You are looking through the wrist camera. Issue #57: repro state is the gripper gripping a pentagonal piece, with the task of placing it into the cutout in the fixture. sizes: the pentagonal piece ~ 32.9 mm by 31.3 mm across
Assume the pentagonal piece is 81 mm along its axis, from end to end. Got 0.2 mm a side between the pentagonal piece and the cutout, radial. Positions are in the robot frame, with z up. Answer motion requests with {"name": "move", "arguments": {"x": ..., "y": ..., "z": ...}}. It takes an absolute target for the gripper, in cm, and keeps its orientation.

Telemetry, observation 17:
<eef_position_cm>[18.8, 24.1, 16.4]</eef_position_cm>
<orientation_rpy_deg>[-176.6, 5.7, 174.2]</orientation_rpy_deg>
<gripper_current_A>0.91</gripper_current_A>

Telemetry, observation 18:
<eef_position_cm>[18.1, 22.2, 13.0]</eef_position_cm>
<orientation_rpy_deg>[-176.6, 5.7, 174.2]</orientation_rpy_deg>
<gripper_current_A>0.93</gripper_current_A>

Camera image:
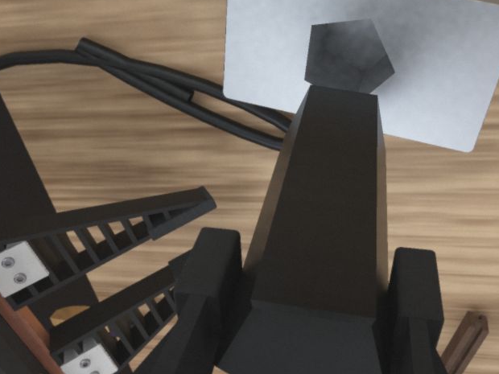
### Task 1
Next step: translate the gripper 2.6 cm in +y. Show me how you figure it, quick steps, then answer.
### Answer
Now at [18.1, 22.2, 13.0]
Move by [0.0, 2.6, 0.0]
x: 18.1 + 0.0 = 18.1
y: 22.2 + 2.6 = 24.8
z: 13.0 + 0.0 = 13.0
Answer: {"name": "move", "arguments": {"x": 18.1, "y": 24.8, "z": 13.0}}

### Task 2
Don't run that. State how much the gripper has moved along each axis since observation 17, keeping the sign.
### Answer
[-0.7, -1.9, -3.4]
